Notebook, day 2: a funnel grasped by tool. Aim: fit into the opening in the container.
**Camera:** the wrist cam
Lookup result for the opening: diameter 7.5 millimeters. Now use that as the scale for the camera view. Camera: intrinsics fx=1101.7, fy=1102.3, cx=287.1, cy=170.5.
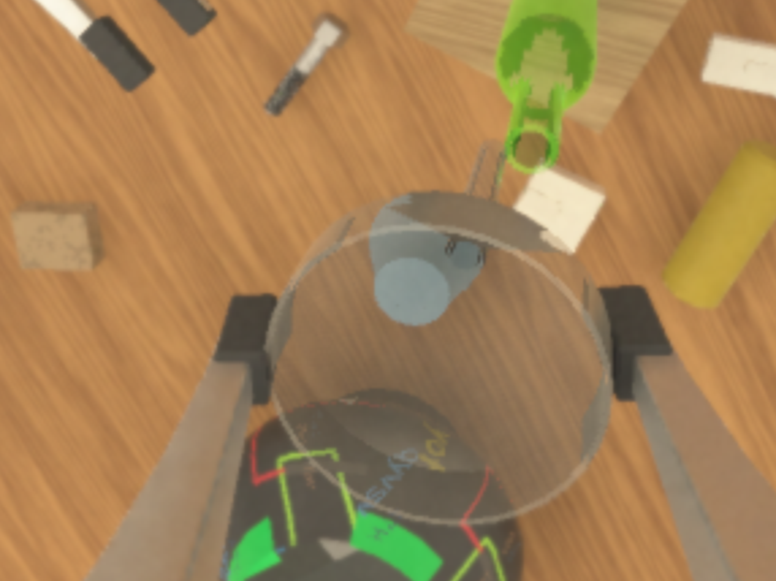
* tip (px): (492, 151)
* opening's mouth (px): (531, 149)
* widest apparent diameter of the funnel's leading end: 27 px
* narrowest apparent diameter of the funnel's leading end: 25 px
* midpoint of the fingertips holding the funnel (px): (434, 314)
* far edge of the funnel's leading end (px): (490, 163)
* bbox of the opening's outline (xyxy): [511, 131, 551, 167]
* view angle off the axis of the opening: 21°
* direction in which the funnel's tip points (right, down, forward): [0.26, -0.37, 0.89]
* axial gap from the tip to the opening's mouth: 9 mm
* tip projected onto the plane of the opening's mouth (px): (497, 134)
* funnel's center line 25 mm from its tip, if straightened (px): (479, 204)
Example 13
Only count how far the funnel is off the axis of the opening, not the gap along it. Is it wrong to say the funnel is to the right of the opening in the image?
Yes
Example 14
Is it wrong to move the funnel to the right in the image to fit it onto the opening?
No
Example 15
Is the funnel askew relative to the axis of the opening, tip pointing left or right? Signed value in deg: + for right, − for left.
0
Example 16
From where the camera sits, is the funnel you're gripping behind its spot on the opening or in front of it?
In front
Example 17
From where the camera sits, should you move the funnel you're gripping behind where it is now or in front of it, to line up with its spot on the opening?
Behind
